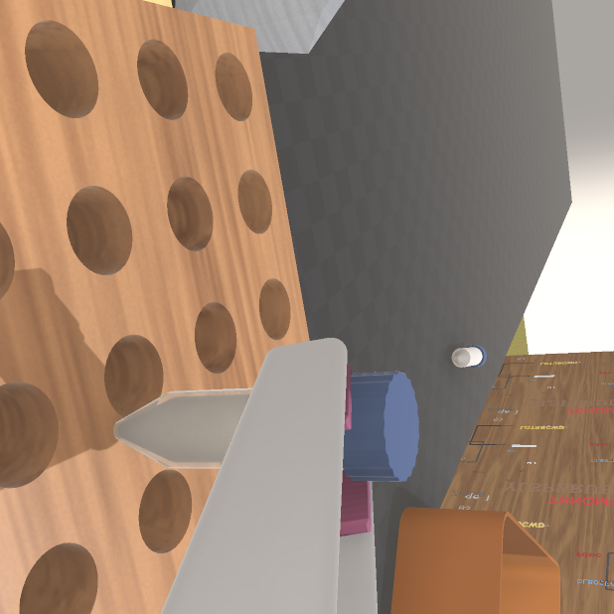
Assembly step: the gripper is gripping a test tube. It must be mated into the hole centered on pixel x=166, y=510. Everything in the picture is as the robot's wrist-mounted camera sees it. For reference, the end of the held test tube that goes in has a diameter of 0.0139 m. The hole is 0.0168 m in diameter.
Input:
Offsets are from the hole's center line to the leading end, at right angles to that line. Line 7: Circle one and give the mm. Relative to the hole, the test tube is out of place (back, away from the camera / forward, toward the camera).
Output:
Forward, toward the camera, 16.1 mm
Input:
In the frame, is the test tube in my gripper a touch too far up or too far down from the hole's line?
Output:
up
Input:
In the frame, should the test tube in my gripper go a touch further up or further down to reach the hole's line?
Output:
down
